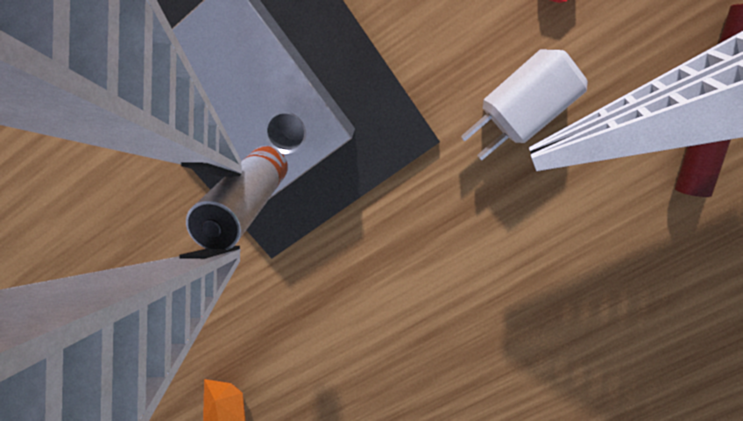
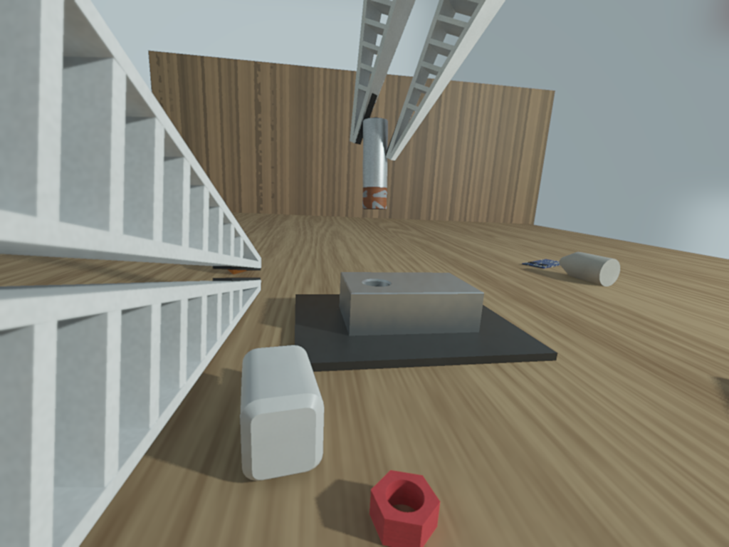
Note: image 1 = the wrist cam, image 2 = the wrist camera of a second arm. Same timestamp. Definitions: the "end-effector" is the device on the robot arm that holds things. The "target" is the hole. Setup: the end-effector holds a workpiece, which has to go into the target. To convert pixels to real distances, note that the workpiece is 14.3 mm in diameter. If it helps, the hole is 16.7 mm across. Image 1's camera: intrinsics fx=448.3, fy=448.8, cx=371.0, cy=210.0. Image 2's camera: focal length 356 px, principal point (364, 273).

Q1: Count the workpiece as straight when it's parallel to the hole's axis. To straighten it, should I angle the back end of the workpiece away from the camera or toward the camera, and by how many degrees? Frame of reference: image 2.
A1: Toward the camera, 4 degrees

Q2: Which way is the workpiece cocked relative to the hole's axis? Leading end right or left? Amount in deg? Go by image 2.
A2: 2 degrees right

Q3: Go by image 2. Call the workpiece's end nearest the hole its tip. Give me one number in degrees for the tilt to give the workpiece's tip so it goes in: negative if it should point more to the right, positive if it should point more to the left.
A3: +2°

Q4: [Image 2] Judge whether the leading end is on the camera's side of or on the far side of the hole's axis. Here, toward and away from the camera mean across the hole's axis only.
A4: Camera's side

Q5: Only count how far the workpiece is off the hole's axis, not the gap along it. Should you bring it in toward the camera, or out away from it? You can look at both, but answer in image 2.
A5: Out away from it

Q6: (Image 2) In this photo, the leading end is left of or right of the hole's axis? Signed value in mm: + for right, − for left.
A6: -4.0
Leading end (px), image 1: (268, 164)
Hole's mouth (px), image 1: (285, 132)
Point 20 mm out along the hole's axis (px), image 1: (275, 141)
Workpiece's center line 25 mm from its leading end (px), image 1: (245, 191)
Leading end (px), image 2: (374, 209)
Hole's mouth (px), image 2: (376, 282)
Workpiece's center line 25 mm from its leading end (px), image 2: (375, 165)
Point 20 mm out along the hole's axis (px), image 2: (378, 251)
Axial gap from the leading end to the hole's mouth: 45.4 mm
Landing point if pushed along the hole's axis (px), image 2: (370, 282)
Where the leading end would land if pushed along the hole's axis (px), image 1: (292, 139)

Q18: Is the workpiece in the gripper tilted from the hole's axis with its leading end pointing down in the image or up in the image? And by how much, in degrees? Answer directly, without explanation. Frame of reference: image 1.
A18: 4 degrees up

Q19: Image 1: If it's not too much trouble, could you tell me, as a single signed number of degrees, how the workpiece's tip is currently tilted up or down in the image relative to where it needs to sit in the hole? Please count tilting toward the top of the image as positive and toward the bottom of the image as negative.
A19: +4°
